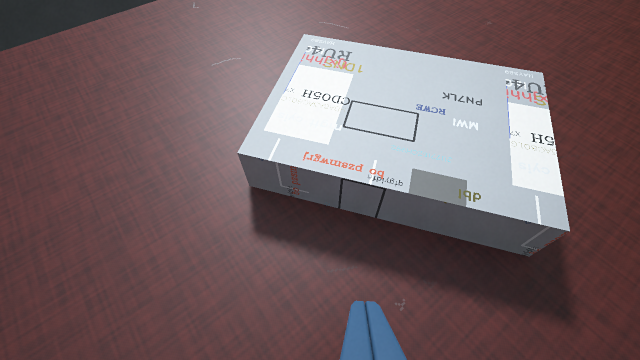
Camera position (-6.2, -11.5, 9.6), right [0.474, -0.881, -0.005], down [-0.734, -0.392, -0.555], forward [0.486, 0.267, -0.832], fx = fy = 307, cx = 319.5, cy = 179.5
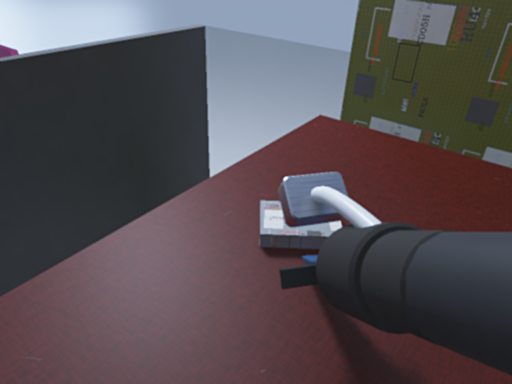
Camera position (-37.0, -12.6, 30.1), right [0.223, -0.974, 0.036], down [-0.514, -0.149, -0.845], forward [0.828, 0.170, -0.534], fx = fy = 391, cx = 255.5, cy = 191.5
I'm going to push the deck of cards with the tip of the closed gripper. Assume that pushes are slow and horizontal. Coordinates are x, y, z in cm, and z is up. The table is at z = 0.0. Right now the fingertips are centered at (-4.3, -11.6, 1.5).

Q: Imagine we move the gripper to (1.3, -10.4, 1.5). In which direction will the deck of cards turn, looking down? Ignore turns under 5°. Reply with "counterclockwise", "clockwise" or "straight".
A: straight

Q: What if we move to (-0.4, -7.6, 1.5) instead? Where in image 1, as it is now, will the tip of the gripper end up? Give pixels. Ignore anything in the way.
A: (303, 144)
